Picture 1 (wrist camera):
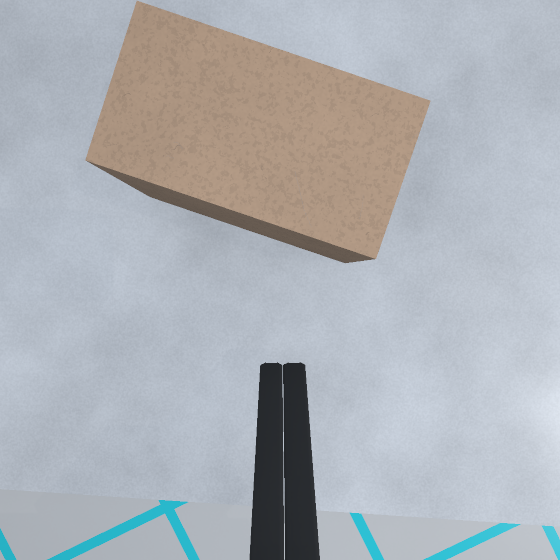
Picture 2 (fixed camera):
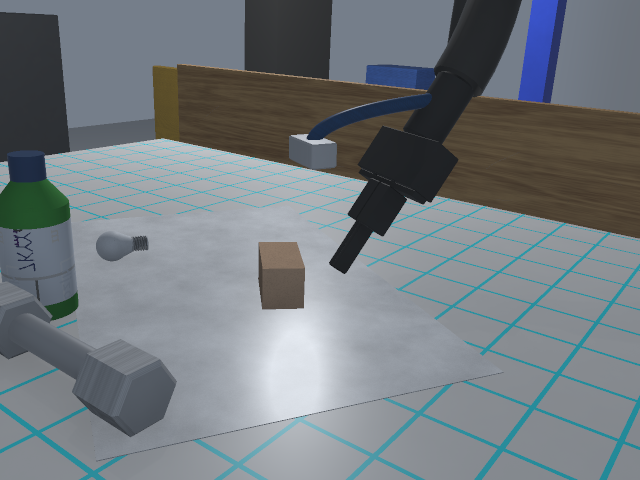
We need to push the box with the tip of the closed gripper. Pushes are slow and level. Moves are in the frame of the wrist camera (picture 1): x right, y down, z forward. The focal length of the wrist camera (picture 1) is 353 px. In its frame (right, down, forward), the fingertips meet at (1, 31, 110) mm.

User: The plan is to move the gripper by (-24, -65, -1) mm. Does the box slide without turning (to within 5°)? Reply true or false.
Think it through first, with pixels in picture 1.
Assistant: The push goes from (282, 377) to (205, 166).
In picture 1, it goes mostly up.
The center of mass is at (262, 158). Projected to the push's height, it's at (263, 165).
The push's line passes left of the center of mass.
Pushing up, left of the center of mass, turns it clockwise.
Answer: false
